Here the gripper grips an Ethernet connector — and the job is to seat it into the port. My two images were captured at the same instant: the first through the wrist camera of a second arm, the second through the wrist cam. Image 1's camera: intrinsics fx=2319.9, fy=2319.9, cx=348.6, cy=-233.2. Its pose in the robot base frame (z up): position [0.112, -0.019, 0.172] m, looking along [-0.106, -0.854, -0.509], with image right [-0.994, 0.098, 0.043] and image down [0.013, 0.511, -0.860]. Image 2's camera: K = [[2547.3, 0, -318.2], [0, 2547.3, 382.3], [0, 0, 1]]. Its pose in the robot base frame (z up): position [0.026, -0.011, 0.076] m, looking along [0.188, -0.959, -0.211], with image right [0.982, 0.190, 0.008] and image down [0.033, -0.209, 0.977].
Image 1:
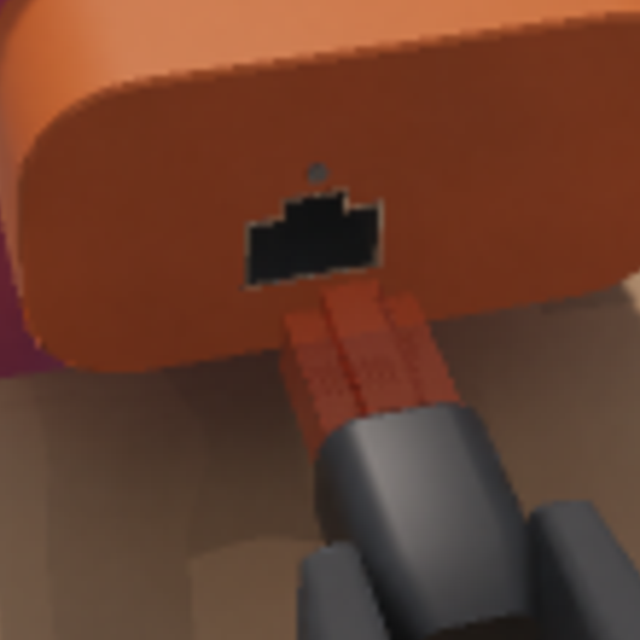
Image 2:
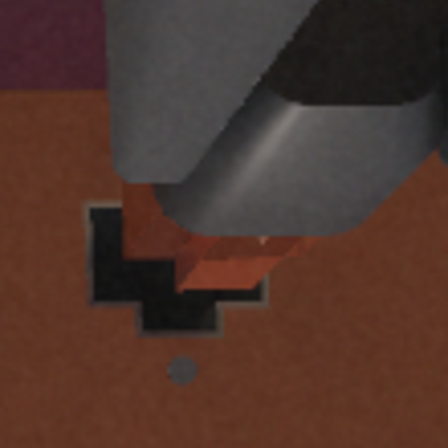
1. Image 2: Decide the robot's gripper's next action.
It's lined up and straight, so slide it straight in.
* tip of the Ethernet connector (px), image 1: x=345, y=329
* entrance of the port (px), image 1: x=313, y=245
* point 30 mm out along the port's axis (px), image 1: x=412, y=499
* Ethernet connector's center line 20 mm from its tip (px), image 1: x=415, y=507
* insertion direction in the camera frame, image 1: [-0.27, -0.50, 0.82]
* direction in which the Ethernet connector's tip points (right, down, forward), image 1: [-0.27, -0.50, 0.82]
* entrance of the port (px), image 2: x=176, y=254
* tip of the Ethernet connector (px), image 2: x=208, y=210
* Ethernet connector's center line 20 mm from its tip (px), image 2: x=281, y=117
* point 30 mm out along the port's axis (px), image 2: x=278, y=122
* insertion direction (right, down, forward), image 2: [-0.01, 0.21, 0.98]
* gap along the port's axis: 10.8 mm
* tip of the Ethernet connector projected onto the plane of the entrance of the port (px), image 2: x=176, y=253
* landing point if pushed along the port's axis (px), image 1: x=313, y=245
